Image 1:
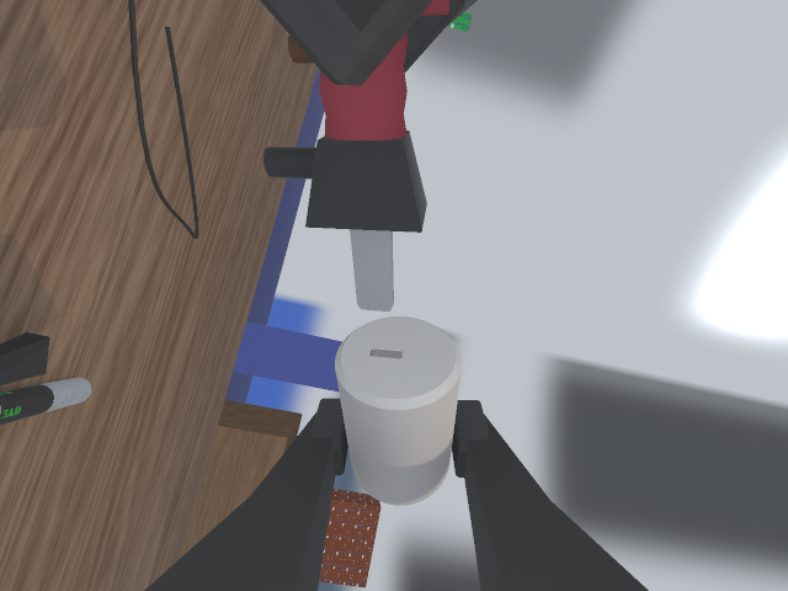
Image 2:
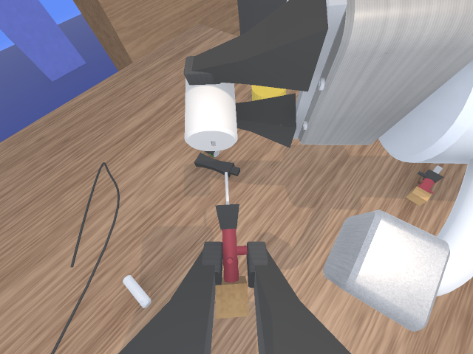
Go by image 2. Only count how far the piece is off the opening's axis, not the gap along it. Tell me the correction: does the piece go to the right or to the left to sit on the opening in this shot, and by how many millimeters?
To the left, 6.0 millimeters
